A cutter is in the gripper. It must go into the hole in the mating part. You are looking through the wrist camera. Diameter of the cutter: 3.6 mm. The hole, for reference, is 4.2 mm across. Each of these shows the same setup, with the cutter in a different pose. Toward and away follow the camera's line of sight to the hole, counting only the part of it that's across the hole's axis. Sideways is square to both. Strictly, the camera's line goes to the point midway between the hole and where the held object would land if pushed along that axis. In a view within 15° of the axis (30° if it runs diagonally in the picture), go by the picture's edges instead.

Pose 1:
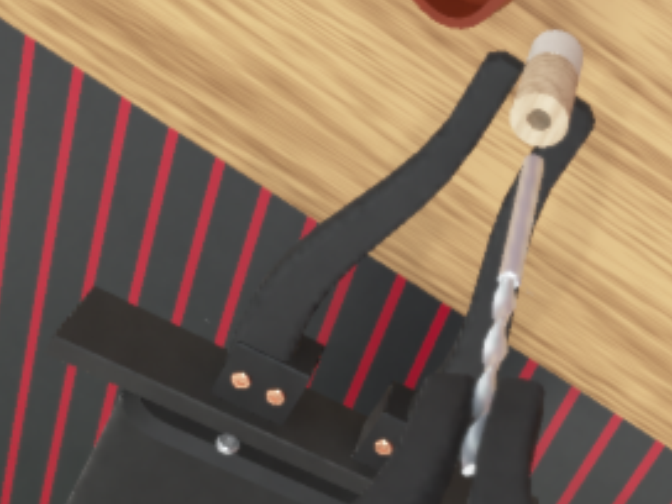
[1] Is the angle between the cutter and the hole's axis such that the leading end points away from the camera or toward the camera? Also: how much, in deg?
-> Toward, 12°
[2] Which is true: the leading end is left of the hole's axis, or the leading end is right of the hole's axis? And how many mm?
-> Right, 1.0 mm
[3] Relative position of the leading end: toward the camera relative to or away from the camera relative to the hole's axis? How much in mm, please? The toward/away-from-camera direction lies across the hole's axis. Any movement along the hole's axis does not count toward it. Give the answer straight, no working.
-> Away, 4.2 mm
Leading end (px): [534, 161]
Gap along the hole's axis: 6.7 mm

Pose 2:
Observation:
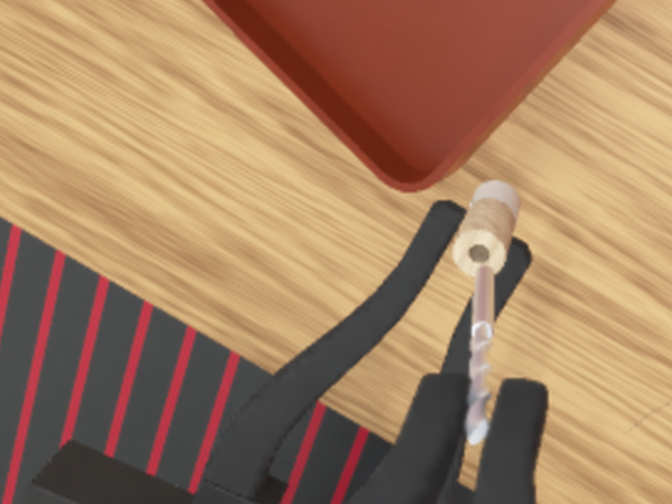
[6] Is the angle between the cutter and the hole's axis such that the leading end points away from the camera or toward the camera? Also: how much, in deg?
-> Away, 8°
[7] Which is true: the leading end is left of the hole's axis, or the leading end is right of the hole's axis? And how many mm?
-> Right, 2.2 mm
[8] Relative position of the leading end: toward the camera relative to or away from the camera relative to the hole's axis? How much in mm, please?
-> Toward, 2.4 mm
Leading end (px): [484, 273]
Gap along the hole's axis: 11.9 mm

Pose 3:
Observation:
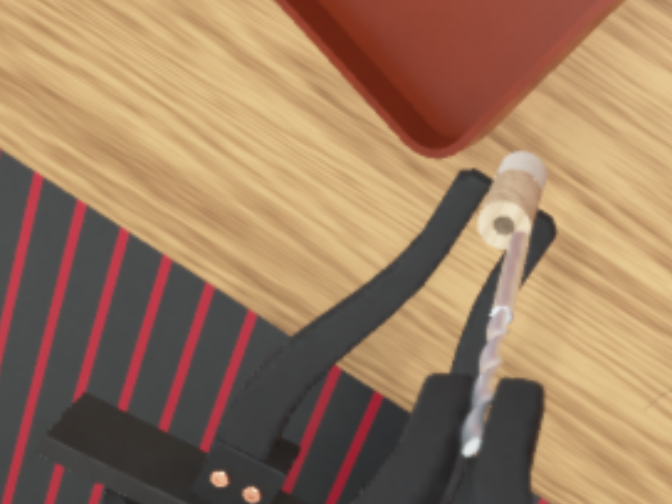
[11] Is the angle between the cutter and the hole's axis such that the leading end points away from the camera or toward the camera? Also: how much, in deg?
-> 0°
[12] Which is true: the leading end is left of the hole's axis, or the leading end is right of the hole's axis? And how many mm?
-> Right, 3.5 mm
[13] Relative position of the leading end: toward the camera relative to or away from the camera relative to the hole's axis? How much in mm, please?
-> Toward, 4.2 mm
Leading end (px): [519, 238]
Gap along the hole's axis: 11.1 mm

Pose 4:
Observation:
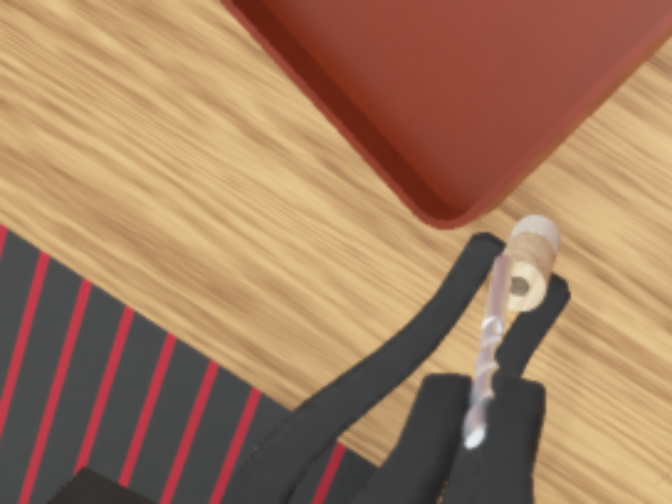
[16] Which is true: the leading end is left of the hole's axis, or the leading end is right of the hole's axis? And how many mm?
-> Left, 4.1 mm
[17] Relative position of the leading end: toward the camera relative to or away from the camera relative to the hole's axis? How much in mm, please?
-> Toward, 4.5 mm
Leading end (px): [504, 263]
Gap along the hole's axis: 2.4 mm
